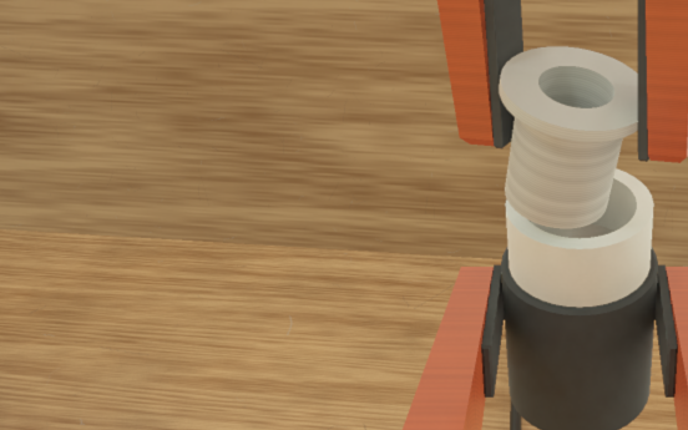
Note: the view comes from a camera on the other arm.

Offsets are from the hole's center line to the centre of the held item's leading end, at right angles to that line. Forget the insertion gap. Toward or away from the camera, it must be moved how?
Away from the camera
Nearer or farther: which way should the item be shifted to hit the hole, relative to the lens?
Farther
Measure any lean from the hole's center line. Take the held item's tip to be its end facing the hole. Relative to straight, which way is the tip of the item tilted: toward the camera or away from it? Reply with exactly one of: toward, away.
away
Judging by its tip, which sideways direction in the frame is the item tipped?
Left
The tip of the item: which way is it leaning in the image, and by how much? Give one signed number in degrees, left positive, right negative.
9.3°
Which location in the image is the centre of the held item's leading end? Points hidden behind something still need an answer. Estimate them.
(556, 194)
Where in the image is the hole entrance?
(579, 203)
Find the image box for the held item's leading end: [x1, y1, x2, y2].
[505, 163, 606, 228]
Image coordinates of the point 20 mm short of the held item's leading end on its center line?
(575, 94)
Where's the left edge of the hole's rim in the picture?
(522, 203)
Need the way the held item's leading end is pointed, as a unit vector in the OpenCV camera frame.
[-0.16, 0.73, 0.67]
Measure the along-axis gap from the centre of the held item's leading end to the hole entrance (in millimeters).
3.5 mm
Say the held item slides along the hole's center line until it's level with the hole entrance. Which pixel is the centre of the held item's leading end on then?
(556, 211)
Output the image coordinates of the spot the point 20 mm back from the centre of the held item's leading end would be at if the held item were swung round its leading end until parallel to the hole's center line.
(554, 90)
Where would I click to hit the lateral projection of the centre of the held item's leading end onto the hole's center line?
(579, 187)
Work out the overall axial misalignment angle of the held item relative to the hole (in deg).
9.8°
